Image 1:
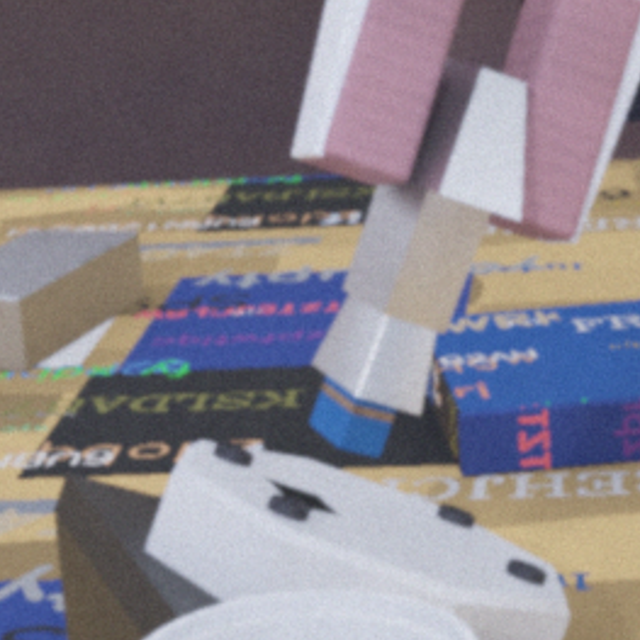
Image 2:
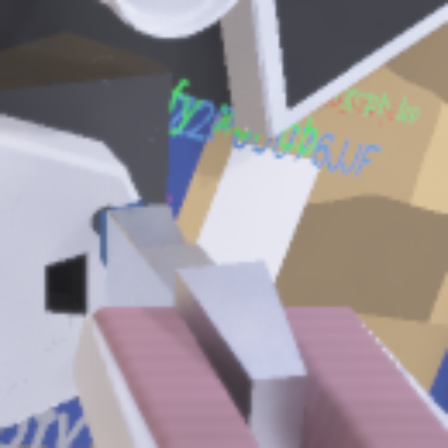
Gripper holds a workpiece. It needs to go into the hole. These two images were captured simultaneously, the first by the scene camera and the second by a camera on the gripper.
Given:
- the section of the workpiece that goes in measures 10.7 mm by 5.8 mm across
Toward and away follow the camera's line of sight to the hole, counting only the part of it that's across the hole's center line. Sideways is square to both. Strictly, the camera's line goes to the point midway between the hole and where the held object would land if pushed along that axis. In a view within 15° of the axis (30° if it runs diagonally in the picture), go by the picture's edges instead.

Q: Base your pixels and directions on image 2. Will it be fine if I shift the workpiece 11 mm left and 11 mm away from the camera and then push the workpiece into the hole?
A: Yes. It's already straight, so go ahead.
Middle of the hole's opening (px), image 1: (303, 498)
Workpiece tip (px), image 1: (345, 442)
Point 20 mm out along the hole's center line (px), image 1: (357, 347)
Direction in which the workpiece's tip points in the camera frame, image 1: [-0.33, 0.94, 0.09]
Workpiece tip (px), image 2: (118, 233)
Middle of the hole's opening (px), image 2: (66, 286)
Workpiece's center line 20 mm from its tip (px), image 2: (175, 304)
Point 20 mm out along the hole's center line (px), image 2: (112, 357)
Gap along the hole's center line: 11 mm
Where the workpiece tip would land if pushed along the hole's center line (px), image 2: (92, 200)
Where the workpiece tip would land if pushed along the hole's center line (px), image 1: (314, 528)
